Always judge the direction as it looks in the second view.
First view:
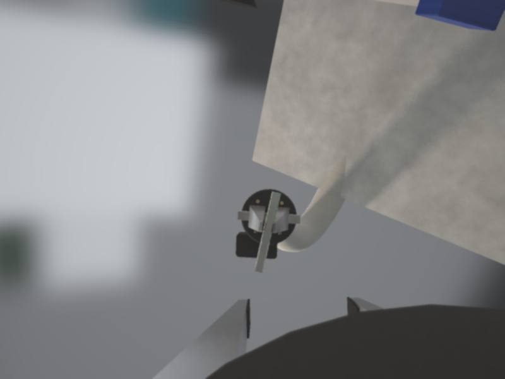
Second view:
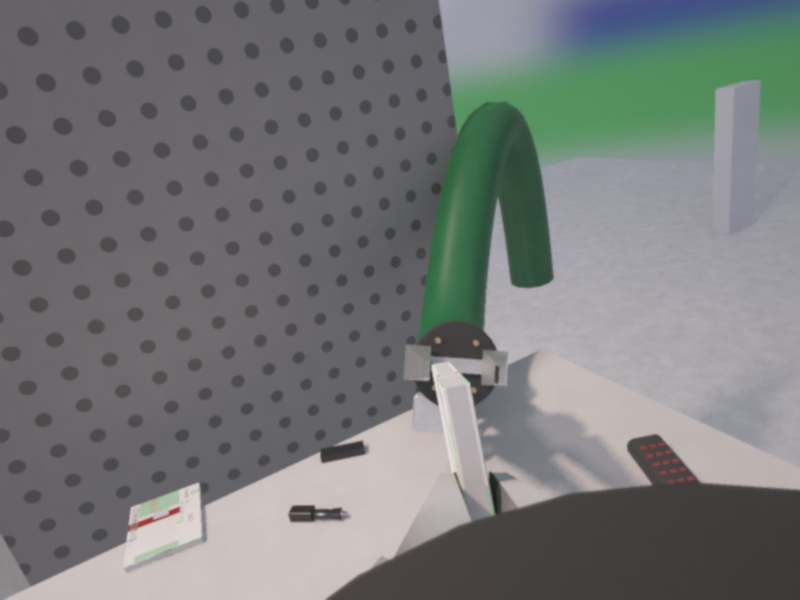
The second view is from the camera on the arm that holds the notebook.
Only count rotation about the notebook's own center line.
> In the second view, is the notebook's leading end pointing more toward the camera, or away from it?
away

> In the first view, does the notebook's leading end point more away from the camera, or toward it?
toward

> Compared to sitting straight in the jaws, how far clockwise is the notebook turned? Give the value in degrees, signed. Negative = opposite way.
-9
